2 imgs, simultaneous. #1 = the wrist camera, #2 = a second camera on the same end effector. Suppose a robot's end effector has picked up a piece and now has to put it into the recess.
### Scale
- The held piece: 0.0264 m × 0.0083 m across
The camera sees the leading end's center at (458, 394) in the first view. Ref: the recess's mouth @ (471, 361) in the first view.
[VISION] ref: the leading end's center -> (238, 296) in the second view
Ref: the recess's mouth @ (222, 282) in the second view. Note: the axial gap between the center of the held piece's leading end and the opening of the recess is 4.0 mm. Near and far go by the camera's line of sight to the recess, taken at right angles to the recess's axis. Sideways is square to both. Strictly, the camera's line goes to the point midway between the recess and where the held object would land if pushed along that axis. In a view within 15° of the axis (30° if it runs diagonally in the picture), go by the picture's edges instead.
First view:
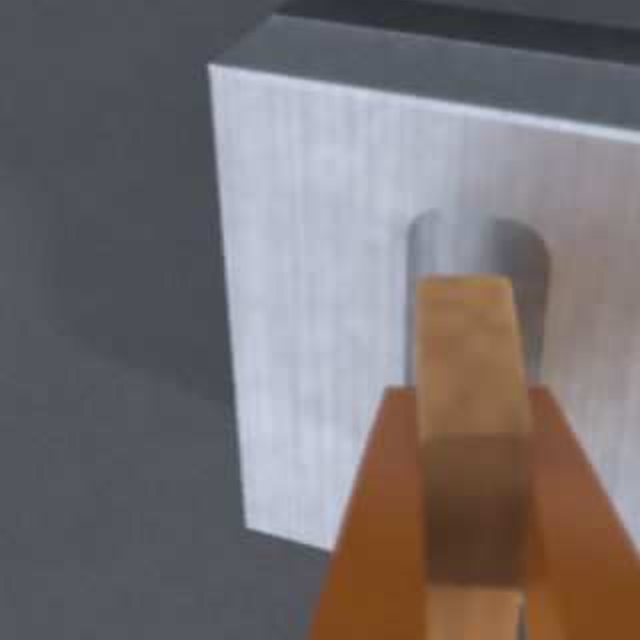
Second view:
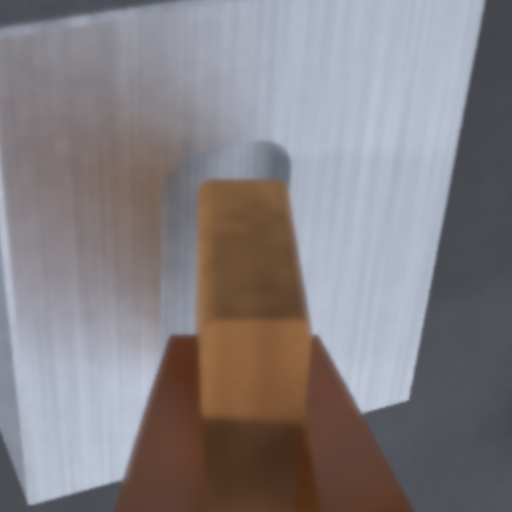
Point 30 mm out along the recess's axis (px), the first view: (351, 572)
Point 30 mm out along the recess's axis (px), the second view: (366, 488)

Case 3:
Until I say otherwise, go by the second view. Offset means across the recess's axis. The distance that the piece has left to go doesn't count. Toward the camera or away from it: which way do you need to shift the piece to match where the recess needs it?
Away

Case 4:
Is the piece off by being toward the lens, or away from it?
Toward the lens, 1.0 mm.
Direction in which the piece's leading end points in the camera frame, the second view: [0.00, -0.60, 0.80]
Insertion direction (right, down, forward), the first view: [0.36, -0.54, 0.76]

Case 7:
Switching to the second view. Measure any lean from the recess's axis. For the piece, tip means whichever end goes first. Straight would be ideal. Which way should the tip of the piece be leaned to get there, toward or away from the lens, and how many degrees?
Toward the lens, 12°
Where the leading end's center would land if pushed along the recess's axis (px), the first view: (471, 371)
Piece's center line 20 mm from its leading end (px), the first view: (470, 550)

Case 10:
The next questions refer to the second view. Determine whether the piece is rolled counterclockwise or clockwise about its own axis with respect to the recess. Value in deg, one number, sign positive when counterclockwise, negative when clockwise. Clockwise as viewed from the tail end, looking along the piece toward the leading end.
0

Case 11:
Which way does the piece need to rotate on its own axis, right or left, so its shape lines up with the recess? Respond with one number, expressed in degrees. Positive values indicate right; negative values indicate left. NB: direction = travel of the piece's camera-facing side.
0

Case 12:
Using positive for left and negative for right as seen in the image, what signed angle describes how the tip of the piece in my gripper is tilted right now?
-17°

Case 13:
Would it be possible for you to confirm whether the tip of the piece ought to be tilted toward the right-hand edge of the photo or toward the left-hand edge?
It ought to be tilted toward the left-hand edge.
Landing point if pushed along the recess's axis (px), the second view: (222, 273)
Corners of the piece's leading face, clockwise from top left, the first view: (415, 275), (512, 275), (495, 499), (411, 499)
